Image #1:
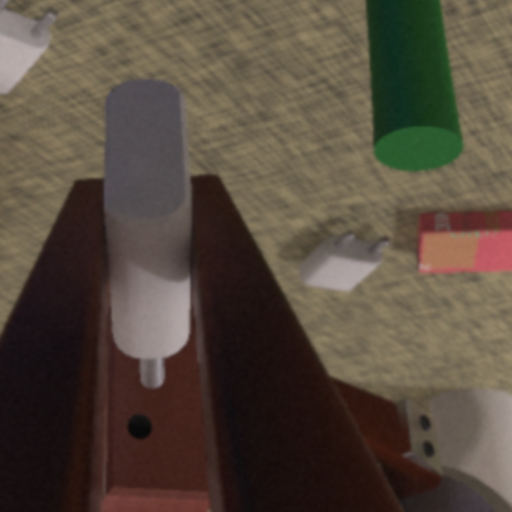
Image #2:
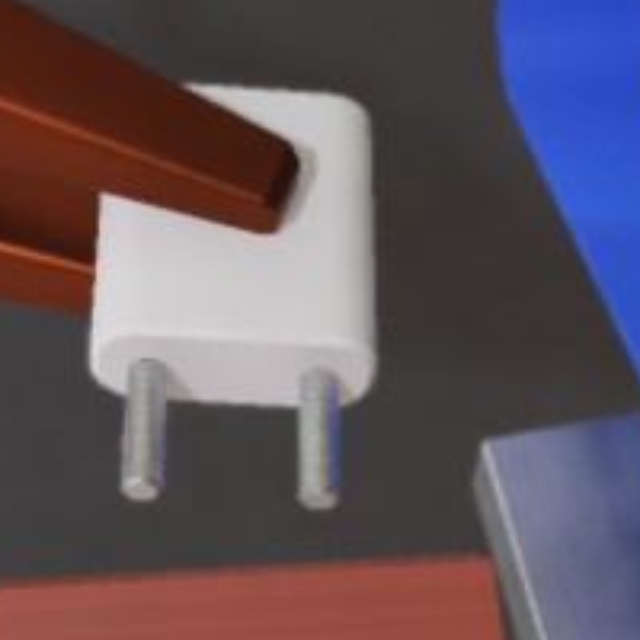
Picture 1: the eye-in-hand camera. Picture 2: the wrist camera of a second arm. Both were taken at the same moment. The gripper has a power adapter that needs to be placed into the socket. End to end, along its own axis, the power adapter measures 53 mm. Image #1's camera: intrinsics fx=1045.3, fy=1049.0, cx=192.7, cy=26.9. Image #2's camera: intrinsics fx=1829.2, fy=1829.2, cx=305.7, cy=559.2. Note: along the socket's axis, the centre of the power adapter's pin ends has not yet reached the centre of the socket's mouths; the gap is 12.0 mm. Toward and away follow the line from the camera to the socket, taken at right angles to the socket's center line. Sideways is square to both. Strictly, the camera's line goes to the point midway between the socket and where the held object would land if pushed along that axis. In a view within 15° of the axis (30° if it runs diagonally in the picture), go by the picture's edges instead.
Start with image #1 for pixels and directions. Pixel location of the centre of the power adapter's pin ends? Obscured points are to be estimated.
[151, 334]
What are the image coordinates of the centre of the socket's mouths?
[139, 379]
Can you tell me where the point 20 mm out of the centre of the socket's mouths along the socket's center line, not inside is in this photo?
[161, 332]
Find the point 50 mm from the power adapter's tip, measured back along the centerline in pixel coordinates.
[146, 157]
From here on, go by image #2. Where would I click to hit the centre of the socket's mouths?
[207, 606]
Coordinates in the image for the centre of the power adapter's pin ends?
[231, 496]
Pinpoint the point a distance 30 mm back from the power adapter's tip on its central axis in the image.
[235, 274]
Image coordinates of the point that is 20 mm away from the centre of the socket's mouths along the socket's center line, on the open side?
[192, 427]
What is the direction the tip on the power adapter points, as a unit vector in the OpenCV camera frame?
[0.00, 0.87, -0.50]
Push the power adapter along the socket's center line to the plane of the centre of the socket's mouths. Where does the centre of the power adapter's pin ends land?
[240, 604]
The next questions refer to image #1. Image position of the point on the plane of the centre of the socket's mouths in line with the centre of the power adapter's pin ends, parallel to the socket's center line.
[138, 362]
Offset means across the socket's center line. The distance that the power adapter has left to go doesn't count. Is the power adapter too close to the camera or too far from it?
Too far
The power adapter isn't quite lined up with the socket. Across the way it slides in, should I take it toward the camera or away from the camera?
toward
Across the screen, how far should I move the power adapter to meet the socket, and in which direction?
1.6 mm to the right
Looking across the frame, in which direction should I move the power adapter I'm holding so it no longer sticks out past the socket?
To the right.
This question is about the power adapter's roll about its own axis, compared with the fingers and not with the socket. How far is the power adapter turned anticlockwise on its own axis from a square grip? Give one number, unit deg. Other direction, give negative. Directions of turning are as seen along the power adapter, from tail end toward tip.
0.0
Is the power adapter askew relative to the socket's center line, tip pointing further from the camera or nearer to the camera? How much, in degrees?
Nearer, 0.8°
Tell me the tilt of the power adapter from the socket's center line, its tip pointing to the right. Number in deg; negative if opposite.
14.7
